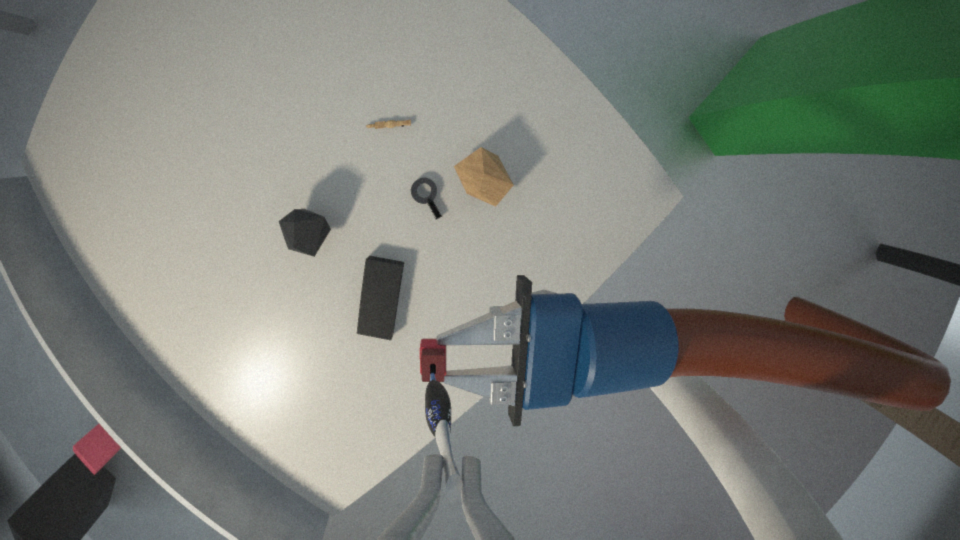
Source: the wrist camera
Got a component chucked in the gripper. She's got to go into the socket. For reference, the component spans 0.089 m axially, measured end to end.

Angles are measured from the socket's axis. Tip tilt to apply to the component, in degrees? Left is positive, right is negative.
-6°
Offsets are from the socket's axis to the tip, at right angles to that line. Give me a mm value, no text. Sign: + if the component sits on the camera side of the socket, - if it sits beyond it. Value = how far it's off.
2.6
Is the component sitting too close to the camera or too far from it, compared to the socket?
Too close
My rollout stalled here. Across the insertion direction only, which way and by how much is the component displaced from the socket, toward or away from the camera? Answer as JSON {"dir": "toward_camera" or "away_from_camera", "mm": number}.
{"dir": "toward_camera", "mm": 2.6}
